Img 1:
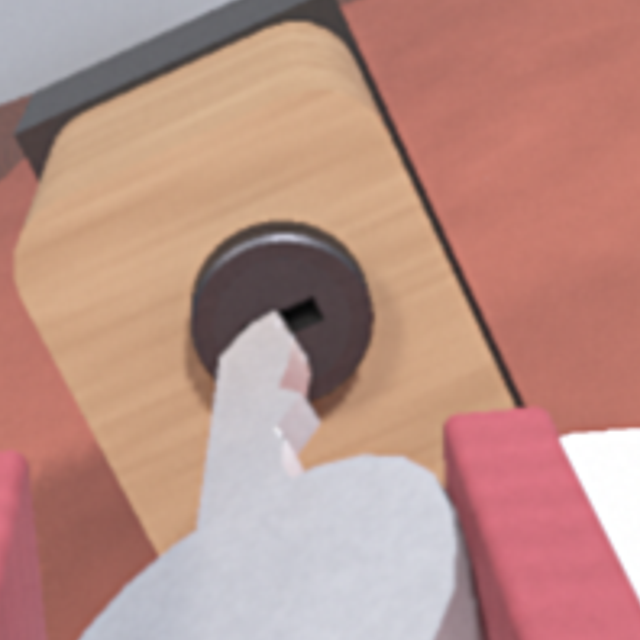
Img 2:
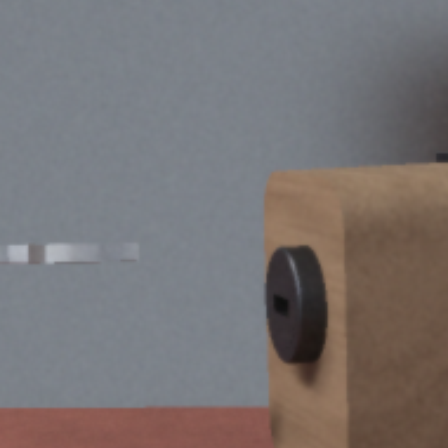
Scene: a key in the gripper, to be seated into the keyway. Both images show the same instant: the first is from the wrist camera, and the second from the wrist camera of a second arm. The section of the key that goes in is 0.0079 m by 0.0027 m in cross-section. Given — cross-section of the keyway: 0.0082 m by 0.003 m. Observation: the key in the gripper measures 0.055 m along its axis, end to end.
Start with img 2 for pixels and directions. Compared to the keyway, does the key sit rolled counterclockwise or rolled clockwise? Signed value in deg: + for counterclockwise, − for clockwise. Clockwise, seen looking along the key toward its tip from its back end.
7
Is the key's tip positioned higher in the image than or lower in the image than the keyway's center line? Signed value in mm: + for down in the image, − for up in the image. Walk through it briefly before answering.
Tip at (137, 252), keyway at (281, 305)
Gap along the axis ≈ 23.6 mm
Pushed straight in, it lands at (284, 243)
Its miss has a component of 62.5 px up in the image
Scale that way ≈ 6.32 px/mm
Offset = 62.5 / 6.32 = 9.9 mm
=> -9.9
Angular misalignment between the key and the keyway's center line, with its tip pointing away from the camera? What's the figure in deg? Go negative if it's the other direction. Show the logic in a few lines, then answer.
If it were straight, the key would be seen about 78° from end-on
It's seen about 81° from end-on
Its back end leans 81 - 78 = 3° away from the camera, so its tip points towards the camera
=> -3
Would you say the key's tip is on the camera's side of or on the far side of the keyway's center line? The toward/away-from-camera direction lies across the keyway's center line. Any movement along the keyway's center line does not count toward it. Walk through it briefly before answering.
Img 2: tip at (137, 252), keyway at (281, 305)
Img 1: tip at (271, 330), keyway at (282, 323)
Let g be the gap along the axis, d the offset away from img 2's camera, and s the offset downward in img 2
s ≈ -9.9 mm
In img 2 it looks 21.6 mm out along the axis: 0.96 g + 0.29 d + 0.01 s = 21.6
In img 1 it looks -1.0 mm across the axis (right is positive): -0.91 d + 0.42 s = -1.0
Solving: g = 23.7 mm, d = -3.5 mm
=> camera's side
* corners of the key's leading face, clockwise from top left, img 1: (250, 324), (275, 311), (292, 336), (267, 350)
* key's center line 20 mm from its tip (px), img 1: (264, 454)
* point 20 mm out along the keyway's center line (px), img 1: (295, 421)
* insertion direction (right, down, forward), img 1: [-0.05, -0.18, 0.98]
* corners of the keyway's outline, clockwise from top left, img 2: (274, 293), (289, 299), (289, 318), (274, 311)
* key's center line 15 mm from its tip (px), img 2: (39, 254)
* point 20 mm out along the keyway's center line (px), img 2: (160, 314)
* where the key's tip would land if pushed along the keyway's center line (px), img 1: (260, 228)
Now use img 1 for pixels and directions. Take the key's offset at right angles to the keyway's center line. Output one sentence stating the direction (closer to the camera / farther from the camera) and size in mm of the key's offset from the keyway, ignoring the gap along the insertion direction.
The key is 10.4 mm closer to the camera.
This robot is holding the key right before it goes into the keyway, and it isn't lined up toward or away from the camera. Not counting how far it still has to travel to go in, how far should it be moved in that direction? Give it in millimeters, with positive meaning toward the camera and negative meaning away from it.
-10.4 mm
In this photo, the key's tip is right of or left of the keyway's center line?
left
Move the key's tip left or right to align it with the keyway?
right
